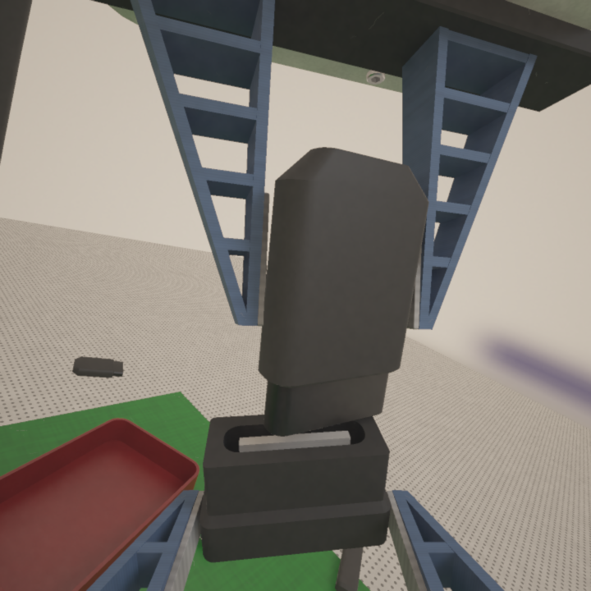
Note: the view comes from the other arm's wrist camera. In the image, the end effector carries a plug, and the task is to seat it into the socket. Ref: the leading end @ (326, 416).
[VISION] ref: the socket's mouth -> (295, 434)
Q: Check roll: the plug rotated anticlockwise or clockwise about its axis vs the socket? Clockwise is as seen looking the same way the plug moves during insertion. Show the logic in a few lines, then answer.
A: Across its leading end, its midline runs from (265, 429) to (377, 405)
Matched to the socket, that would run from (259, 414) to (390, 418)
So it's rolled about 23° anticlockwise
So: anticlockwise

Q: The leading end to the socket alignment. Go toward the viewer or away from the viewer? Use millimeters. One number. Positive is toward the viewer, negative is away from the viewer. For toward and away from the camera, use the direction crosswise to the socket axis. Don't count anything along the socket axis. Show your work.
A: Leading end at (326, 416), socket at (295, 434)
Gap along the axis ≈ 2.2 mm
Pushed straight in, it lands at (326, 425)
Its miss has a component of 11.2 px away from the viewer
Scale that way ≈ 3.2 px/mm
Offset = 11.2 / 3.2 = 3.5 mm
So: 3.5

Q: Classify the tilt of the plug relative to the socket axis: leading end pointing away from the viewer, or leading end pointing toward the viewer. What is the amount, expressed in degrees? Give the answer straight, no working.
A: 8° toward

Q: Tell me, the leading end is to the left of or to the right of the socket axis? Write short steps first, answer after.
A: Leading end at (326, 416), socket at (295, 434)
Gap along the axis ≈ 2.2 mm
Pushed straight in, it lands at (326, 425)
Its miss has a component of 30.6 px to the right
Scale that way ≈ 4.73 px/mm
Offset = 30.6 / 4.73 = 6.5 mm
So: right

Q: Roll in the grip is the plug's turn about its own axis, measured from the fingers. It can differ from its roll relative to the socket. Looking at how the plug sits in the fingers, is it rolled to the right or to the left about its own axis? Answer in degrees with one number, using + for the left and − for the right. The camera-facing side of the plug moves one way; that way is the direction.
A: -14

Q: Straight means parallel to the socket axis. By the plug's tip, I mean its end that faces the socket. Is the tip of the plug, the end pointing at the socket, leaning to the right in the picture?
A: No

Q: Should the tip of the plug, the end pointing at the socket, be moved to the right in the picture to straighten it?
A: Yes

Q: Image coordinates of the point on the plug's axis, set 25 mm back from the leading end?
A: (342, 303)

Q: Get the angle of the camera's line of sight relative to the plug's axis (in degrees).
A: 61
